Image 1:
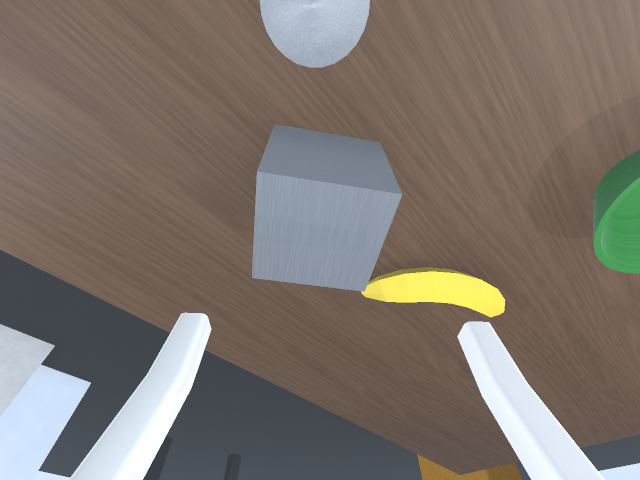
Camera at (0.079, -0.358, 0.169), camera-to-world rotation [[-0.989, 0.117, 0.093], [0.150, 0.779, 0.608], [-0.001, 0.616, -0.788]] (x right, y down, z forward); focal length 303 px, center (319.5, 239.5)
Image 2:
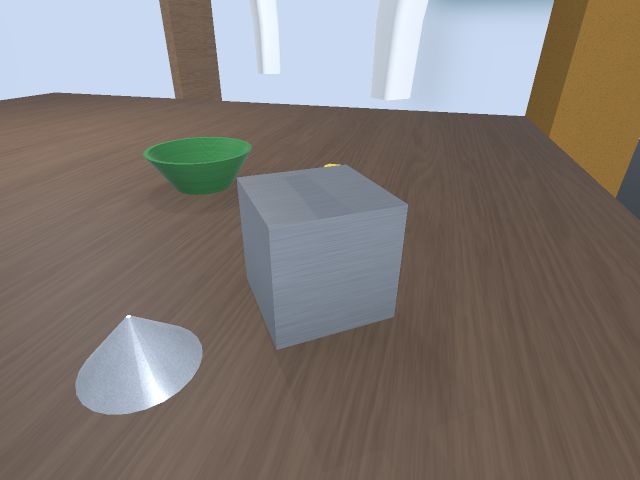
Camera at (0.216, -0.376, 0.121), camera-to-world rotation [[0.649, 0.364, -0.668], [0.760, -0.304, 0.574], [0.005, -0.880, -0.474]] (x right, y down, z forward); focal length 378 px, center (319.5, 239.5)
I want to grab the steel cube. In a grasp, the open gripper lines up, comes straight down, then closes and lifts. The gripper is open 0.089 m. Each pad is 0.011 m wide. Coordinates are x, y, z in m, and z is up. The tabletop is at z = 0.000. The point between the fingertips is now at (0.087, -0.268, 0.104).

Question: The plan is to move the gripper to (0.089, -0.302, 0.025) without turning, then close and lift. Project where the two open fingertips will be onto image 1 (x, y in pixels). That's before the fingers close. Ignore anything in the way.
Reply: (226, 144) and (407, 152)

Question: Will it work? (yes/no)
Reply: no
